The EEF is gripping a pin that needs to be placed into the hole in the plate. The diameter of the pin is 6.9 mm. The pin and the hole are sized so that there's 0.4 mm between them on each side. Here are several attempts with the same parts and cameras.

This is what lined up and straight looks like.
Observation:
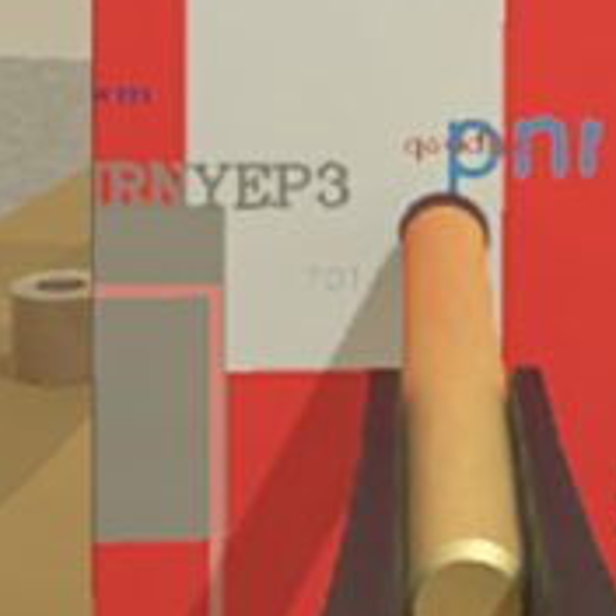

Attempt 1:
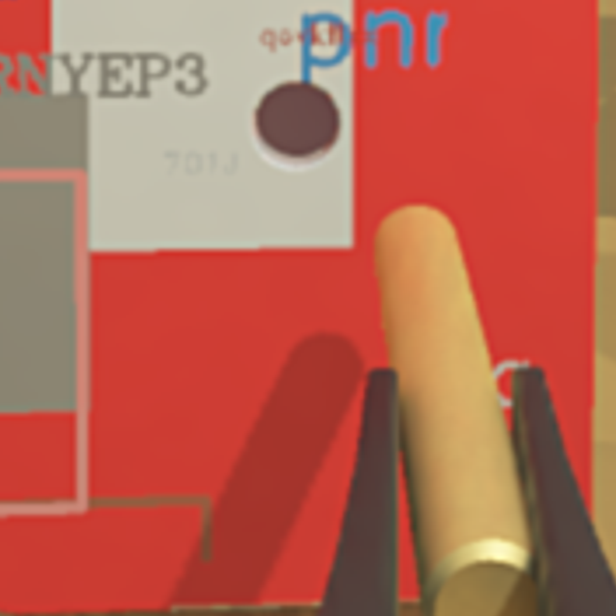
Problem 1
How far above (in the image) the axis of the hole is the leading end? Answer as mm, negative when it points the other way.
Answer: -7.0
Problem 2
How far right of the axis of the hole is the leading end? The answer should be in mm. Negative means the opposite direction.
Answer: +10.2
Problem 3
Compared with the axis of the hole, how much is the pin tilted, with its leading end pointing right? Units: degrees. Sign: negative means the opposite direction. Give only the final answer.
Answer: -2

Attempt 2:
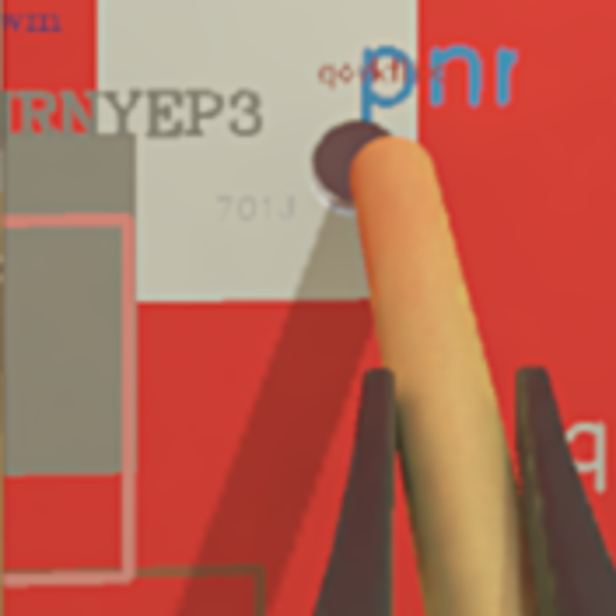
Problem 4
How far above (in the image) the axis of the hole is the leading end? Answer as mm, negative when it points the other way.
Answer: 0.0
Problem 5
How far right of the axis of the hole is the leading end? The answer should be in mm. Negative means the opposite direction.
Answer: +2.9
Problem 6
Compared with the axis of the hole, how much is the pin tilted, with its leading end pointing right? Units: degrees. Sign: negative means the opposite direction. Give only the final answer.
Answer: -5

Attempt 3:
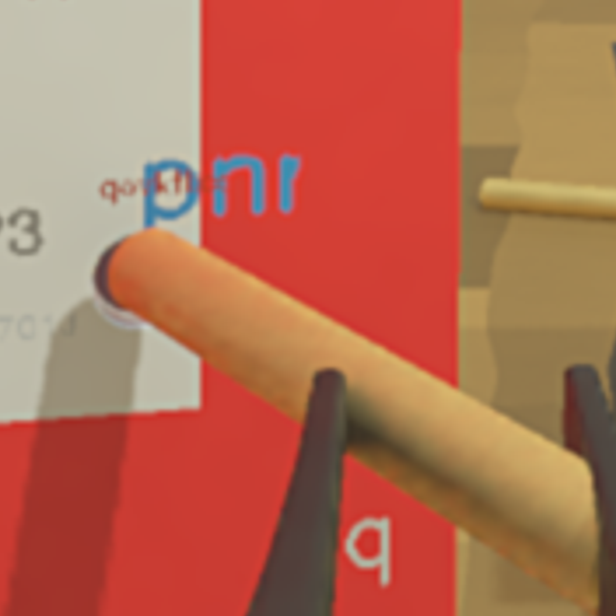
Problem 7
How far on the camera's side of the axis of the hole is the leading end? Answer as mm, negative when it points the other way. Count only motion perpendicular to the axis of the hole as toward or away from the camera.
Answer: +3.0
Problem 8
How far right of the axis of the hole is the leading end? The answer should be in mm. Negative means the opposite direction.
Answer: +0.6
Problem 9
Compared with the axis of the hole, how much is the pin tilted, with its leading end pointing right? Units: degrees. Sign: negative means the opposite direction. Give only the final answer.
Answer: -20

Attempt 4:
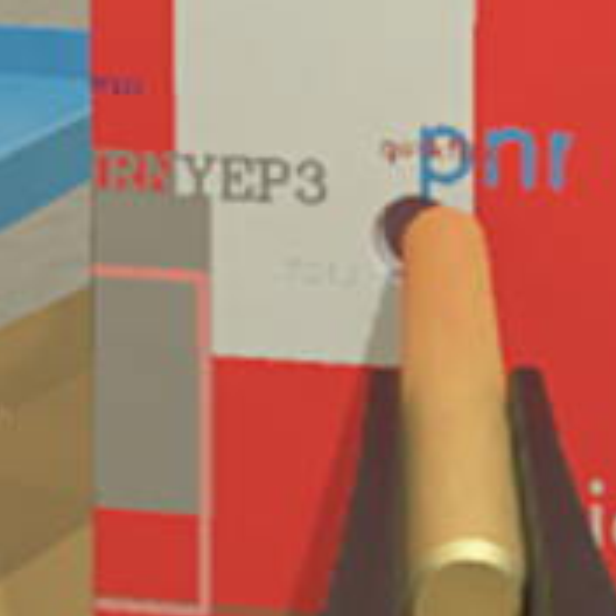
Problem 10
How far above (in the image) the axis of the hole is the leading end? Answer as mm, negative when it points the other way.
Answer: +1.1
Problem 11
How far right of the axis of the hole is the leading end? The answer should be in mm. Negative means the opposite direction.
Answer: +3.4
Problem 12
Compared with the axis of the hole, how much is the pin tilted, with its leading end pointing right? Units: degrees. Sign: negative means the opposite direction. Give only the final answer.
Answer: -13
